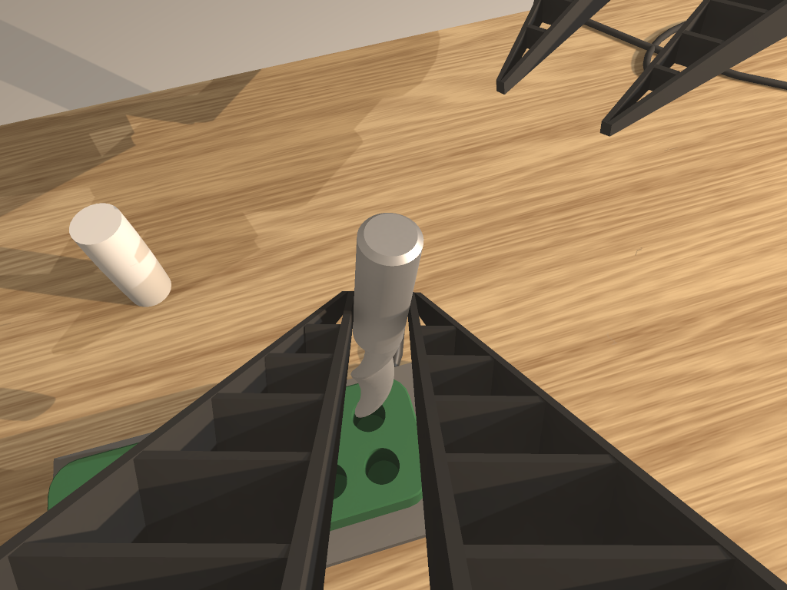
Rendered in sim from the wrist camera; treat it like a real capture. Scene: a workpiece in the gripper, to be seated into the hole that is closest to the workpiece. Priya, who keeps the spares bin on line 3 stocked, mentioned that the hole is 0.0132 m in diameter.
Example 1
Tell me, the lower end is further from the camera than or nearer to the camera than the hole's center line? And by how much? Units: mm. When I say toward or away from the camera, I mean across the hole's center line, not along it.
5.1 mm nearer

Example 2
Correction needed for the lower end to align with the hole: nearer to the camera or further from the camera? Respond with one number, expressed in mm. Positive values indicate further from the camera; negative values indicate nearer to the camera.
5.1

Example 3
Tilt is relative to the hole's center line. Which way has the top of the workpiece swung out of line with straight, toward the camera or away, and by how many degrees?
Away from the camera, 2°

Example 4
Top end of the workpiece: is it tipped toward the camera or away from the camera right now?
away

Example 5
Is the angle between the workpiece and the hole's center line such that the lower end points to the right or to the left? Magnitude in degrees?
6 degrees left

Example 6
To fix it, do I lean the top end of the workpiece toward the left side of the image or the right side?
Left side
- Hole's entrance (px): (368, 415)
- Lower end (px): (368, 402)
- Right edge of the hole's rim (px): (385, 411)
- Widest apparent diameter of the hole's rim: 34 px
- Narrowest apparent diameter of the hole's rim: 33 px
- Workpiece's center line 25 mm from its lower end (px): (372, 371)
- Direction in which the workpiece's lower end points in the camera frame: [-0.09, 0.53, 0.85]
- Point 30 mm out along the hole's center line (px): (363, 389)
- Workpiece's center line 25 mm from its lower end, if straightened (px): (363, 375)
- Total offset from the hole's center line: 5.2 mm
